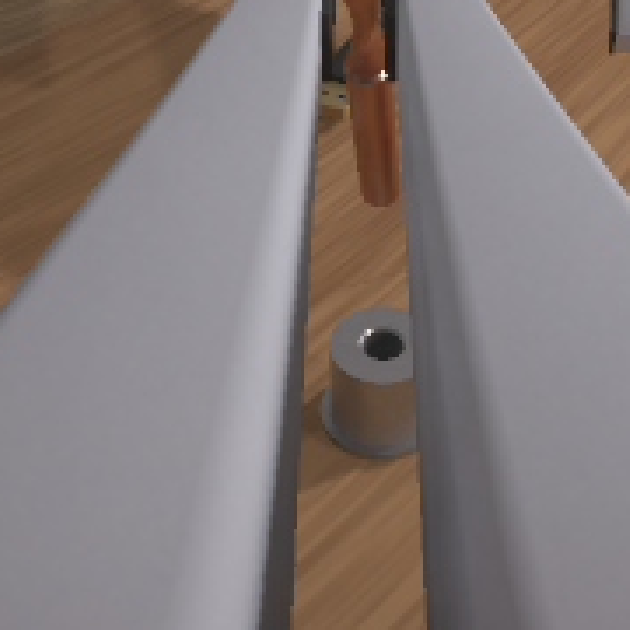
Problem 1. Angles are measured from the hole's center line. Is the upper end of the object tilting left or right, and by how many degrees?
Left, 4 degrees
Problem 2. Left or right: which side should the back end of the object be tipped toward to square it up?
Right
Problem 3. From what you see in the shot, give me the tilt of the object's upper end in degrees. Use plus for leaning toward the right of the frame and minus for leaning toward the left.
-4°
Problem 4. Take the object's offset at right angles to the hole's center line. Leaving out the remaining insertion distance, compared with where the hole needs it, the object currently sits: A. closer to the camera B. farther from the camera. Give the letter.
B
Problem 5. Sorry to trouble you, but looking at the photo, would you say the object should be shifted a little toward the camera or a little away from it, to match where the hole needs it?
toward
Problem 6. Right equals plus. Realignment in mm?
1.1 mm
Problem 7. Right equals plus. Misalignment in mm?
-1.1 mm
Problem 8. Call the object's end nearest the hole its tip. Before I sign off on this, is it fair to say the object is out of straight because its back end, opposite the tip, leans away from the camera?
No
